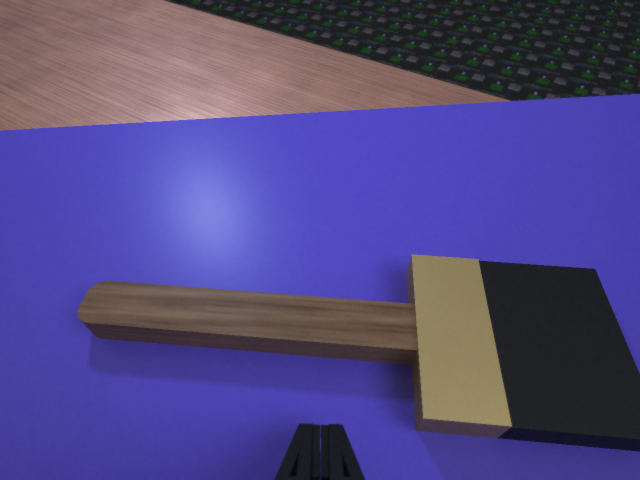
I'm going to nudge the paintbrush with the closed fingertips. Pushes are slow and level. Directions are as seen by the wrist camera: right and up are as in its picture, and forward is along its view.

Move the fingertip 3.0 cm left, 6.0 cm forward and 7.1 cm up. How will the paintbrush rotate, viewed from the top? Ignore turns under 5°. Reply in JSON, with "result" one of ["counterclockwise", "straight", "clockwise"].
{"result": "clockwise"}
